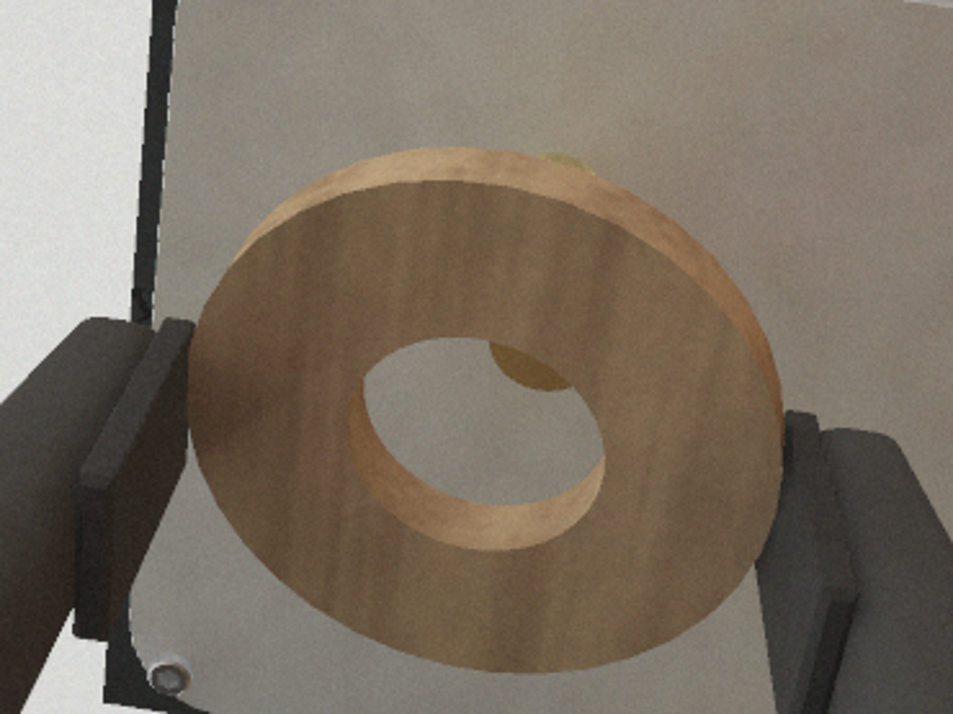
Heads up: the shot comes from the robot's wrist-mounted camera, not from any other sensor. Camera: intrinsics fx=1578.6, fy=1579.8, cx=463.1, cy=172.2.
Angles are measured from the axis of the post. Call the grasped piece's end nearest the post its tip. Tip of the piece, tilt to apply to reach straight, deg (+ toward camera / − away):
-7°
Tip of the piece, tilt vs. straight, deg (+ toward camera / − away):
7°
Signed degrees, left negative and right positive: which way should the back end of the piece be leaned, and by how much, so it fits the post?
+7°
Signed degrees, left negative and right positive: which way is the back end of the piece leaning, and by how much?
-7°
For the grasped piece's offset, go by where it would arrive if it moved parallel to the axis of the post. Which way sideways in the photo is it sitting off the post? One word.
left
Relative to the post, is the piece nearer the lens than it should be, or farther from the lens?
Nearer
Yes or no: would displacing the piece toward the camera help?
No
